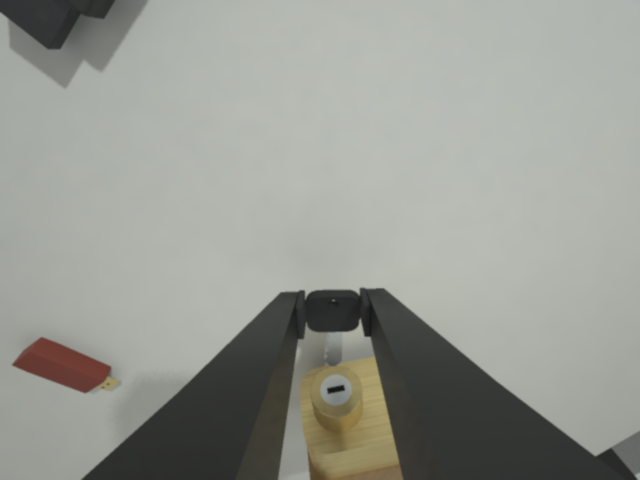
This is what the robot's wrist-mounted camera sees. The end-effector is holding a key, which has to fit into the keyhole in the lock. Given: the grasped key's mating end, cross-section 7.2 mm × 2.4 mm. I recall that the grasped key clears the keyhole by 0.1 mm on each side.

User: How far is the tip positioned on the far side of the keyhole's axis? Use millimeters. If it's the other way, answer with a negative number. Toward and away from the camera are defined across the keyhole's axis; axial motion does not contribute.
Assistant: +6

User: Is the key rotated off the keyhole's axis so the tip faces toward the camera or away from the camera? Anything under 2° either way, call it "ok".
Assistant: Away

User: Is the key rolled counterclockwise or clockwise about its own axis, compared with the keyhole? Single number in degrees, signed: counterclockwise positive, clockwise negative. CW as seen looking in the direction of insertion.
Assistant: -8.1

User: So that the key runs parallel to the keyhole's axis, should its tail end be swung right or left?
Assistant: Left

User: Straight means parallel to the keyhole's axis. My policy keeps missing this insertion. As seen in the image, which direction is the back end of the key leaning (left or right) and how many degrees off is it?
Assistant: Right, 4.2 degrees

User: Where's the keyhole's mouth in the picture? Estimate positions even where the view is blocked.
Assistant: [335, 389]

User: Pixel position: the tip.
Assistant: [332, 363]

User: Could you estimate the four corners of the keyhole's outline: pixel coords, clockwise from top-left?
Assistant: [326, 388], [344, 384], [345, 390], [327, 394]

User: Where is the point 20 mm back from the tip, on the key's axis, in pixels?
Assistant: [332, 334]

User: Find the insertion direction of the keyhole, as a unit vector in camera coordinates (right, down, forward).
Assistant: [0.09, 0.82, 0.57]

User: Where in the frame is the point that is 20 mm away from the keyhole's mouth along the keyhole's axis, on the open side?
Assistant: [332, 361]

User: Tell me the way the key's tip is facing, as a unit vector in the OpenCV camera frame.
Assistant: [0.02, 0.80, 0.60]

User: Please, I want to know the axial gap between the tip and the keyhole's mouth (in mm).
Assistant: 9

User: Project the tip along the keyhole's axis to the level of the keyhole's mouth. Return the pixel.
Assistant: [334, 375]

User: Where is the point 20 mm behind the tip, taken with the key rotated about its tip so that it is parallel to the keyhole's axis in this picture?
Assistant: [328, 332]

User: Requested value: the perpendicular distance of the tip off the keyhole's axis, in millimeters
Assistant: 6
